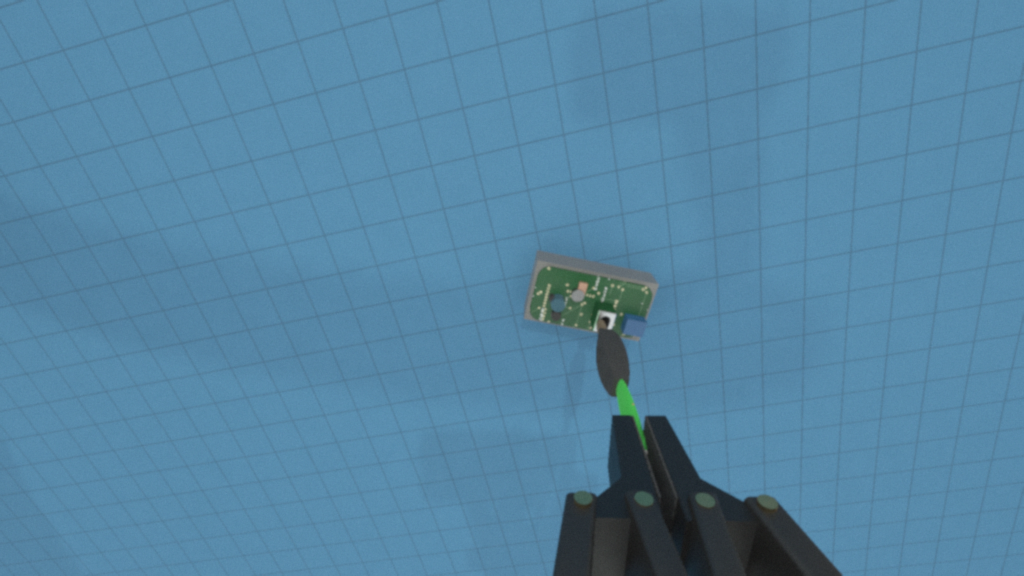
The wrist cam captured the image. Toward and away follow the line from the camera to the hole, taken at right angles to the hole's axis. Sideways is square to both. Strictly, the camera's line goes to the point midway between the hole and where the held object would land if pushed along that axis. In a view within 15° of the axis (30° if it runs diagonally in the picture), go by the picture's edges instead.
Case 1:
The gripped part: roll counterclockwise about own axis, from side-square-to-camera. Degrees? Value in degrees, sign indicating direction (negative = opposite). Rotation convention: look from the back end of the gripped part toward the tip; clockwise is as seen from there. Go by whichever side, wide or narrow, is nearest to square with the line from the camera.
-24

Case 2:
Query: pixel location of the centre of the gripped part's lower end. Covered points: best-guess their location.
(600, 325)

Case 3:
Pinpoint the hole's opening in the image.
(604, 322)

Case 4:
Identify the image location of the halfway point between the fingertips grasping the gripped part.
(636, 442)

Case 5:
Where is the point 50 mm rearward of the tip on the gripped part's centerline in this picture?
(618, 381)

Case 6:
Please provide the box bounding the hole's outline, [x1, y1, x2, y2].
[599, 316, 609, 328]

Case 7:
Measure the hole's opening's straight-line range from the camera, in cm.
23.9 cm

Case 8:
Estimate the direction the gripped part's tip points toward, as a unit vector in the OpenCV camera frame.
[0.05, -0.39, 0.92]

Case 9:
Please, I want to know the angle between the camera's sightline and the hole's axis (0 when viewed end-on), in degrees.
28°

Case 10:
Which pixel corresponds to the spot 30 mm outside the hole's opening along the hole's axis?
(615, 352)

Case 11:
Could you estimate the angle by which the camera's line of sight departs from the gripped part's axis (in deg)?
28°

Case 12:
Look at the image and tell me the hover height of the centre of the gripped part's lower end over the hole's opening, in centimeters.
0.2 cm

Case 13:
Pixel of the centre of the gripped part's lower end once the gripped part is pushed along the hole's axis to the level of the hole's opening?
(599, 323)
